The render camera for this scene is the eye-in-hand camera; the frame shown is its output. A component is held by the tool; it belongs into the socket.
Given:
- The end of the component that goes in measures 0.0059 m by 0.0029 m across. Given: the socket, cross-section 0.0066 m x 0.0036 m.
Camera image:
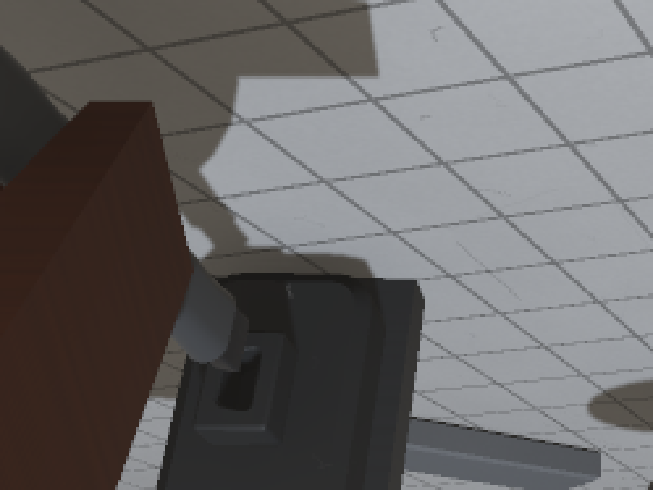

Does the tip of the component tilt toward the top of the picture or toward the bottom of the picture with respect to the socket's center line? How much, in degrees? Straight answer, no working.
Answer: up, 0.3°

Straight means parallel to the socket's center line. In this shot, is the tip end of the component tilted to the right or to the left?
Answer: It's tilted to the right.

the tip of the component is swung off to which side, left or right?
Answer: right

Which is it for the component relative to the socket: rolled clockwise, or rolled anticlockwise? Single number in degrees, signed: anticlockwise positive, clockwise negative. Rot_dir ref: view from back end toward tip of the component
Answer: -0.8

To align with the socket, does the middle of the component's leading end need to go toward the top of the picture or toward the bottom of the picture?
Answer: down

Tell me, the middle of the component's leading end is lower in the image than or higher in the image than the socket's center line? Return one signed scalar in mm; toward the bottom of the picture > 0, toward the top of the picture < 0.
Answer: -3

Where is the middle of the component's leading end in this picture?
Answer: [231, 346]

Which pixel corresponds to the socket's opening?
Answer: [238, 378]

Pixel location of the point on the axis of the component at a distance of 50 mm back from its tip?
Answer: [13, 129]

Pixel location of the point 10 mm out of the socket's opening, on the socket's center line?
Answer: [210, 347]

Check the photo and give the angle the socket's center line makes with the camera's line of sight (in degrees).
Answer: 24.5°

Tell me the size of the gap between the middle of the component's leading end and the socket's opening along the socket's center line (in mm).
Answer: 1 mm

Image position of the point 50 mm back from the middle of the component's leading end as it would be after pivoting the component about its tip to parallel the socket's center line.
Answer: [39, 126]

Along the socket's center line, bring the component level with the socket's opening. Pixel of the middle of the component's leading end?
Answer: [235, 350]

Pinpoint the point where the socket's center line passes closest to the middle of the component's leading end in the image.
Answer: [235, 374]
